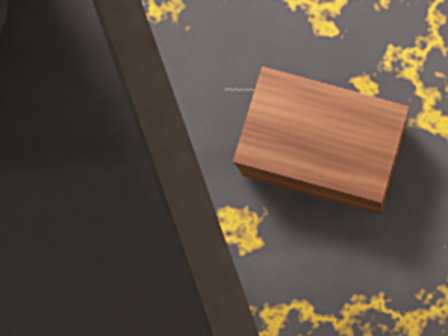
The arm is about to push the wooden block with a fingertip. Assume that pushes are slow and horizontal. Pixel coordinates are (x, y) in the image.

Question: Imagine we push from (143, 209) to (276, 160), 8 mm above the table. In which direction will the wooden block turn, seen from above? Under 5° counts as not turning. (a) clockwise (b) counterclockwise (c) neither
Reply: c
